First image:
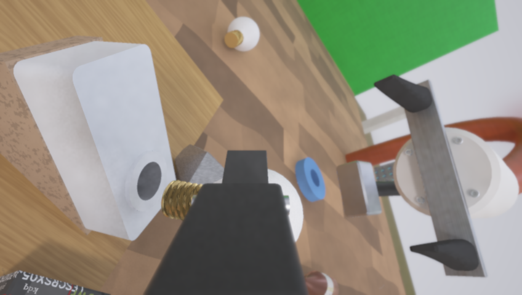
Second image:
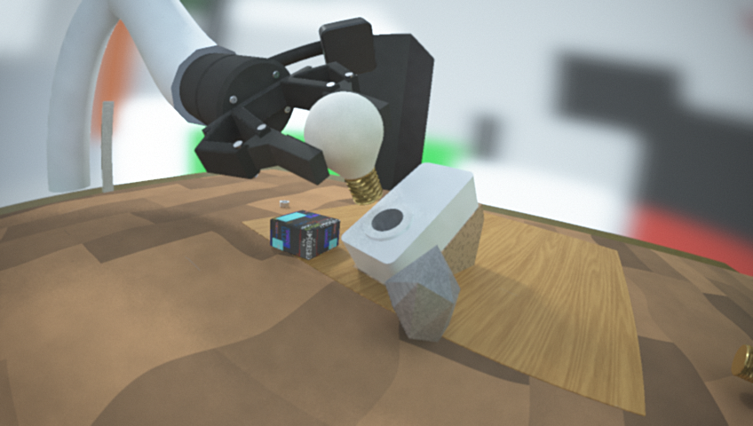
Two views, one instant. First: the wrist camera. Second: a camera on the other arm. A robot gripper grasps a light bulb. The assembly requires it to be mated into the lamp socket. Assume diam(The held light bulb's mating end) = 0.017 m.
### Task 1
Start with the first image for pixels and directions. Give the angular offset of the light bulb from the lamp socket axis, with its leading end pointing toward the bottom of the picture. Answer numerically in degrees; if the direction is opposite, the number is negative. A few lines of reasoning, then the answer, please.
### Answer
Leading end at (171, 198)
50 mm back along its center line: (282, 218)
If it were straight, that would be at (282, 221)
The difference has a component of 3.1 px toward the top of the picture
At about 2.58 px/mm, that's 3.1 / 2.58 = 1.2 mm
Its tail end leans asin(1.2 / 50) = 1° that way, so its leading end points toward the bottom of the picture
So: 1
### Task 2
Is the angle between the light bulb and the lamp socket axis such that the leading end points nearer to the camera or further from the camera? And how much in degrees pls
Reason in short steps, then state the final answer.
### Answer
If it were straight, the light bulb would be seen about 62° from end-on
It's seen about 60° from end-on
Its tail end leans 62 - 60 = 2° nearer to the camera, so its leading end points further from the camera
So: Further, 2°
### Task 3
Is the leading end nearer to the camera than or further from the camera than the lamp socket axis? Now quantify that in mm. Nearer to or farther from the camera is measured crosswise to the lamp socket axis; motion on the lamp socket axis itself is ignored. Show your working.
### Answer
The first image: leading end at (171, 198), lamp socket at (150, 181)
The second image: leading end at (368, 196), lamp socket at (387, 219)
Let g be the gap along the axis, d the offset away from the first image's camera, and s the offset downward in the first image
s ≈ 5.7 mm
In the first image it looks 10.6 mm out along the axis: 0.84 g + 0.54 d - 0.01 s = 10.6
In the second image it looks 15.1 mm out along the axis: 0.79 g - 0.6 d + 0.14 s = 15.1
Solving: g = 15.2 mm, d = -3.9 mm
So: Nearer, 3.9 mm
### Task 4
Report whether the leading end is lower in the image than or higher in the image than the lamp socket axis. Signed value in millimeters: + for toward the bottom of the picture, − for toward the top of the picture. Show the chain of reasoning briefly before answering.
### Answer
Leading end at (171, 198), lamp socket at (150, 181)
Gap along the axis ≈ 15.2 mm
Pushed straight in, it lands at (141, 192)
Its miss has a component of 12.5 px toward the bottom of the picture
Scale that way ≈ 2.2 px/mm
Offset = 12.5 / 2.2 = 5.7 mm
So: 5.7
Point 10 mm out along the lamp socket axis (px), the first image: (168, 184)
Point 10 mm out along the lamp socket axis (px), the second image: (381, 205)
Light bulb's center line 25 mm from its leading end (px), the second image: (353, 156)
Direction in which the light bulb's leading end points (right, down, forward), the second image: [0.28, 0.77, 0.58]
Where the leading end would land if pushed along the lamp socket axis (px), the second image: (377, 217)
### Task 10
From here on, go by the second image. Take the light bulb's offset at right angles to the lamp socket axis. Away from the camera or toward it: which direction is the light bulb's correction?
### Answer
Toward the camera.
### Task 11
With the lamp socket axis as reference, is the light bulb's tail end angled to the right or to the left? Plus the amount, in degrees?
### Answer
Right, 2°
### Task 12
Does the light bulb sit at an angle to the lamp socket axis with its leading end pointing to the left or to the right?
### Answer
Left
